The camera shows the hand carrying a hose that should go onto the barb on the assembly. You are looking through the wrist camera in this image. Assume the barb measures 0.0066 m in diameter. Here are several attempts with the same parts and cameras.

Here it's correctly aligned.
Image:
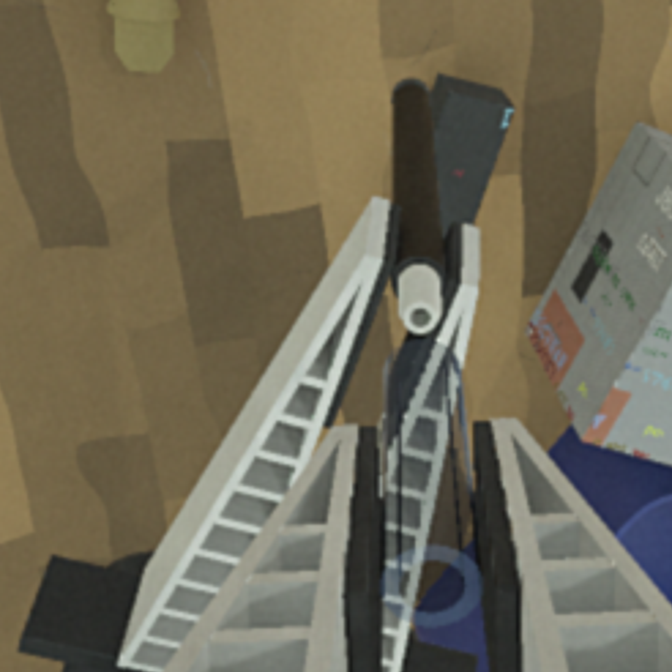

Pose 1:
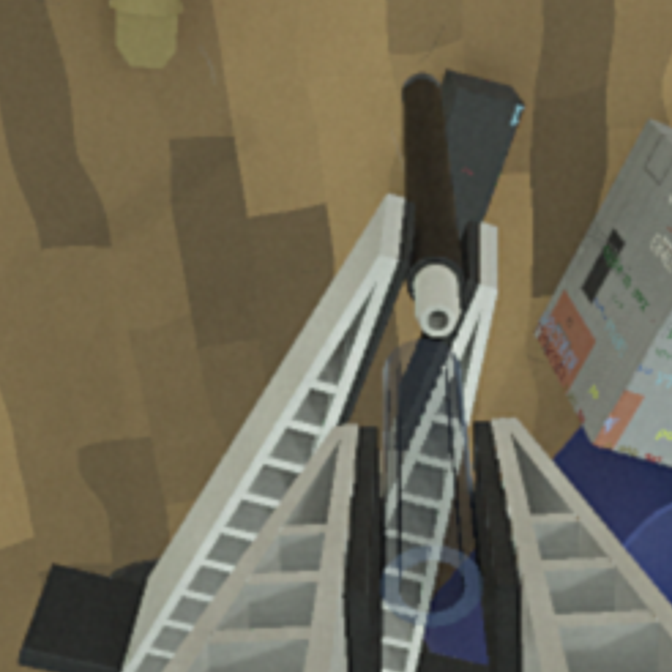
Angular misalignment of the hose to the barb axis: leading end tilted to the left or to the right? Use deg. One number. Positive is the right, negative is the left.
0
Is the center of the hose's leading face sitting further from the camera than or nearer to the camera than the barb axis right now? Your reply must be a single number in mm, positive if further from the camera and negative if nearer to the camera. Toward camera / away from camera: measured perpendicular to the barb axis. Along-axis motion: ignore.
3.0
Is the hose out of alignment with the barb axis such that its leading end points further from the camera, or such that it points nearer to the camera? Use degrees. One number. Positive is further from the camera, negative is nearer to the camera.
0
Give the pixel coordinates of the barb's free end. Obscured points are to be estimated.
(438, 320)
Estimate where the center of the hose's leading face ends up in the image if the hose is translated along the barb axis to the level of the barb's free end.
(421, 339)

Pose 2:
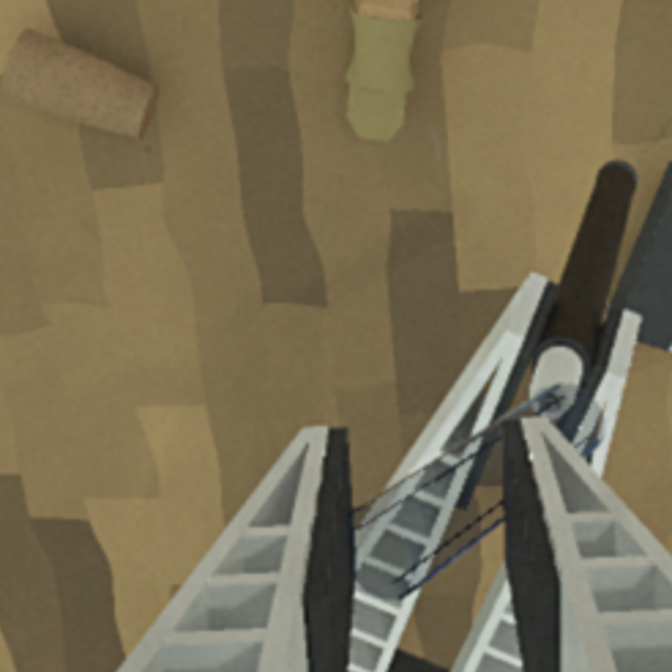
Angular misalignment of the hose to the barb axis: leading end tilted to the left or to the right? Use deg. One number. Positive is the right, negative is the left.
20
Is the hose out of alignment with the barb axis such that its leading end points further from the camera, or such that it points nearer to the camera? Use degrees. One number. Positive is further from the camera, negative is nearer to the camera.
2
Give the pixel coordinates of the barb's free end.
(549, 402)
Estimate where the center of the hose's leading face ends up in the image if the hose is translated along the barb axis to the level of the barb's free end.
(573, 406)
